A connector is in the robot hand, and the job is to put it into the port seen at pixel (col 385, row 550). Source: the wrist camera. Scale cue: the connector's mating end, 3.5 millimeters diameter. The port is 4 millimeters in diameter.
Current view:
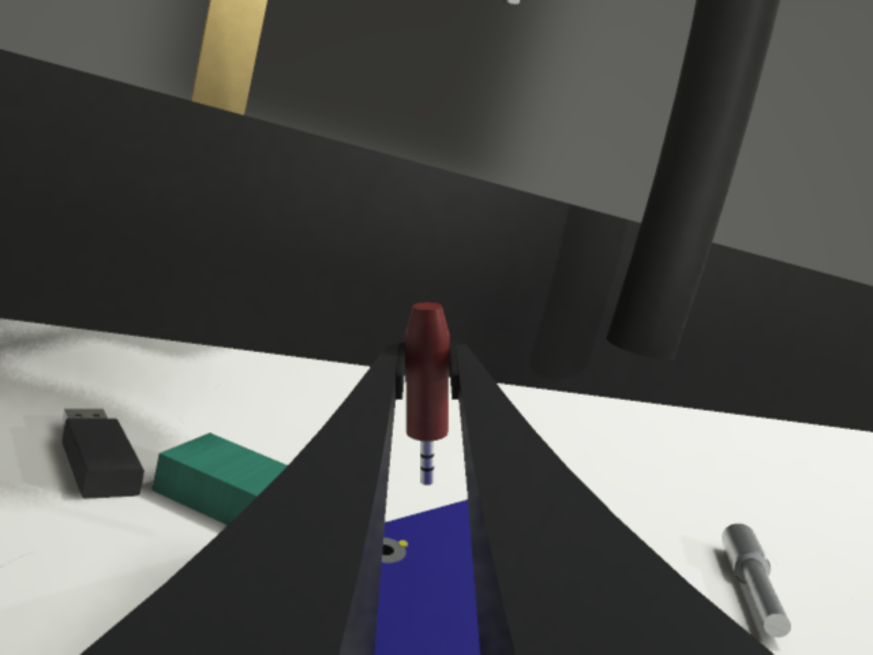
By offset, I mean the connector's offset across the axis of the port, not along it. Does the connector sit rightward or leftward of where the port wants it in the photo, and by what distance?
Rightward, 7.3 mm
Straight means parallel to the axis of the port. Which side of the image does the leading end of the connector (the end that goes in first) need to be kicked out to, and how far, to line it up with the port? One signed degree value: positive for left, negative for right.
8°
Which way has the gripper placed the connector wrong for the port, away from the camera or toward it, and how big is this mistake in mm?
Away from the camera, 23.9 mm.
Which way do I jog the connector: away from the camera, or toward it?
toward
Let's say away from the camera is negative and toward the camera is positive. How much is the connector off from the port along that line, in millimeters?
-23.9 mm
